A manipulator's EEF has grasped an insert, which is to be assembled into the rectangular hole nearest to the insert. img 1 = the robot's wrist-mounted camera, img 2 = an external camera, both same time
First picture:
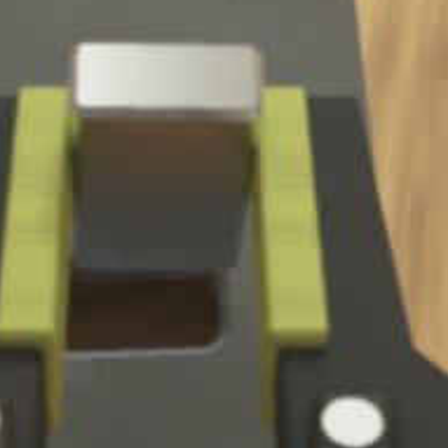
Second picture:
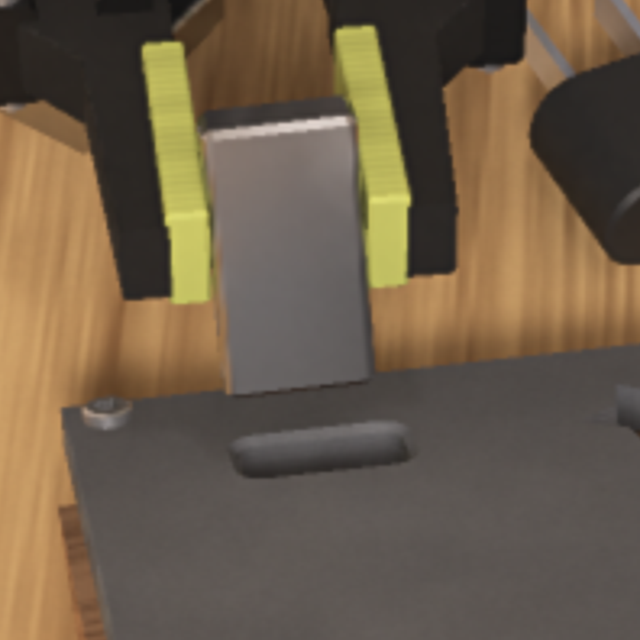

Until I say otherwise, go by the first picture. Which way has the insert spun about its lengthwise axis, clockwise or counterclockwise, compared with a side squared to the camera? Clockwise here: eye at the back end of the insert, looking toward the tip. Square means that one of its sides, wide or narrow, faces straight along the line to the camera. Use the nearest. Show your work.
Across its tip, its midline runs from (82, 238) to (230, 240)
Square to the camera, that would run from (83, 234) to (230, 243)
So it's rolled about 3° counterclockwise
Final answer: Counterclockwise
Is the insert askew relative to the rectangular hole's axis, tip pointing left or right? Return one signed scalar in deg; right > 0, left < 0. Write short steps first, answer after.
Tip at (156, 239)
30 mm back along its center line: (165, 95)
If it were straight, that would be at (157, 103)
The difference has a component of 8.2 px right
At about 10.66 px/mm, that's 8.2 / 10.66 = 0.8 mm
Its back end leans asin(0.8 / 30) = 2° that way, so its tip points left
Final answer: -2
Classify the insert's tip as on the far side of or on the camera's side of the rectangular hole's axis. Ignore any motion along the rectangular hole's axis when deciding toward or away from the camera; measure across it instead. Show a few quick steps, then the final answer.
The first picture: tip at (156, 239), rectangular hole at (132, 303)
The second picture: tip at (298, 379), rectangular hole at (323, 449)
Let g be the gap along the axis, d the offset away from the first picture's camera, and s the offset to the right in the first picture
s ≈ 2.7 mm
In the first picture it looks 7.1 mm out along the axis: 0.39 g + 0.92 d - 0.02 s = 7.1
In the second picture it looks 8.5 mm out along the axis: 0.91 g - 0.41 d - 0.04 s = 8.5
Solving: g = 10.9 mm, d = 3.2 mm
Final answer: Far side
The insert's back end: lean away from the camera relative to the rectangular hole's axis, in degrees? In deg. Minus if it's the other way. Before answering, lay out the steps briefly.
If it were straight, the insert would be seen about 25° from end-on
It's seen about 27° from end-on
Its back end leans 27 - 25 = 2° away from the camera, so its tip points towards the camera
Final answer: 2
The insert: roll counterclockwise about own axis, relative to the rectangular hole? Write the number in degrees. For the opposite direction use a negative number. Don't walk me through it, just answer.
-2
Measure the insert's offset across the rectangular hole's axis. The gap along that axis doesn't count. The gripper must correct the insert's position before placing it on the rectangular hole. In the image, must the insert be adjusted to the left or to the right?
To the left
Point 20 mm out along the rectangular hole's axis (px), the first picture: (130, 229)
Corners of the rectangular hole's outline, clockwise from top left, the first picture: (44, 264), (218, 258), (223, 344), (44, 350)
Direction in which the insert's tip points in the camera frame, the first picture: [-0.03, 0.48, 0.87]
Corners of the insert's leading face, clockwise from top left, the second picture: (227, 375), (363, 359), (370, 382), (233, 398)
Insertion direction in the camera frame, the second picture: [0.06, 0.88, 0.46]
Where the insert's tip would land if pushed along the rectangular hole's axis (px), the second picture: (303, 462)
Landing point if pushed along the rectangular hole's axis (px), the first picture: (156, 278)
